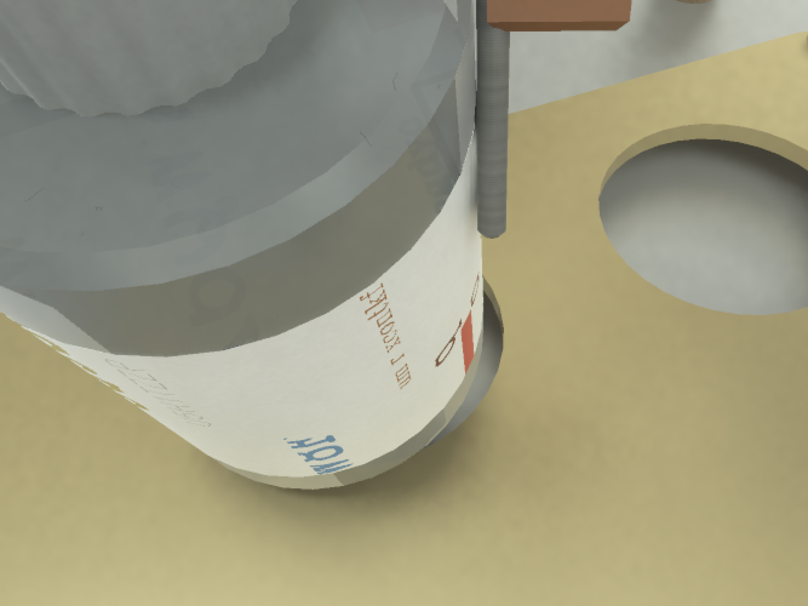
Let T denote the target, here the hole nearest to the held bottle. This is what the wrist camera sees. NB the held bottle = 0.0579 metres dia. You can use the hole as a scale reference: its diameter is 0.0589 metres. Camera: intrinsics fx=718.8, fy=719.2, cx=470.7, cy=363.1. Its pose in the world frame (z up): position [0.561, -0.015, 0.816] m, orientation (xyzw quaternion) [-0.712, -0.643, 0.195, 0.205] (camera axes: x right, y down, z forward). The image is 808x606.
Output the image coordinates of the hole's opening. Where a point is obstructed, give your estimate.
[357, 333]
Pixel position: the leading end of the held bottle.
[324, 333]
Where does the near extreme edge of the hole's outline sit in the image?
[395, 459]
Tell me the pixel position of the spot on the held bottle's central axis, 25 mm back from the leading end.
[288, 265]
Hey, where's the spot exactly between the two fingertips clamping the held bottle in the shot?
[246, 203]
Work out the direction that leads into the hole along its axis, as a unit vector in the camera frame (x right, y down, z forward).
[0.01, 0.54, 0.84]
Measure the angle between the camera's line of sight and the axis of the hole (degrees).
36.4
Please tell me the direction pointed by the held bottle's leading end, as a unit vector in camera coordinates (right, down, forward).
[0.03, 0.37, 0.93]
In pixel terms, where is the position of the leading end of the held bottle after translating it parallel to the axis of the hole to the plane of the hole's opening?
[335, 367]
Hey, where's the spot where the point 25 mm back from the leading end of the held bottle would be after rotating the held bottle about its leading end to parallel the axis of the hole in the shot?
[294, 239]
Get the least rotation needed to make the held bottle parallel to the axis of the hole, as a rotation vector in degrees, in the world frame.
[-2, -11, 0]
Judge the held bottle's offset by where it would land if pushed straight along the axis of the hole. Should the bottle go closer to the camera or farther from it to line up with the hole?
Farther
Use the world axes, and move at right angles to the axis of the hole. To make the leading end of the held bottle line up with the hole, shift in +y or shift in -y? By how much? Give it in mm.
4 mm +y
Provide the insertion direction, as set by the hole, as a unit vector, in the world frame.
[0.00, 0.00, -1.00]
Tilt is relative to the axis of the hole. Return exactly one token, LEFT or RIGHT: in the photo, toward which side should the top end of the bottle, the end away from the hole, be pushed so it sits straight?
RIGHT
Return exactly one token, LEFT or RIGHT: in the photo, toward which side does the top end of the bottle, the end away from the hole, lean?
LEFT
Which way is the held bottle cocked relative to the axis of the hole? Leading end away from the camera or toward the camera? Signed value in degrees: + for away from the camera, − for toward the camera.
10.1
